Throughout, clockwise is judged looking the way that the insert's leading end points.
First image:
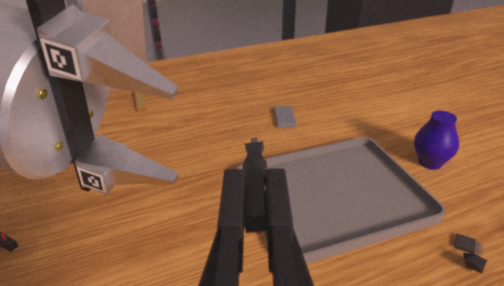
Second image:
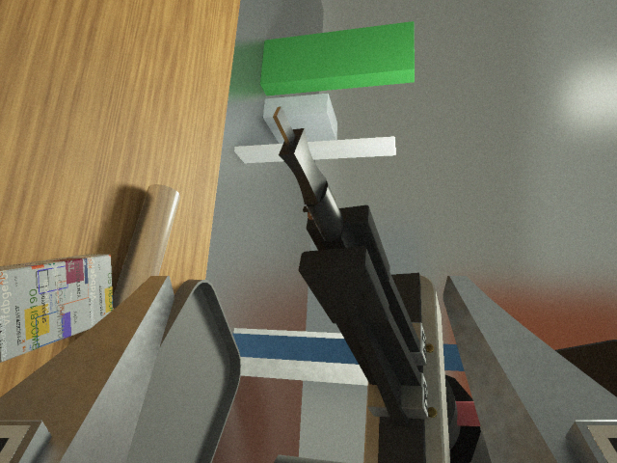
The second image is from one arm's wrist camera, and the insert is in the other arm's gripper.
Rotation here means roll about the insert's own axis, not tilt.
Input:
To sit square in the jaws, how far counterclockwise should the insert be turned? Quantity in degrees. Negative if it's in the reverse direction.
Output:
-7
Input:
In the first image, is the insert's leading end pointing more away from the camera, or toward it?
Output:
away
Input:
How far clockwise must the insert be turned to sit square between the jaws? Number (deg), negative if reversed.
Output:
7
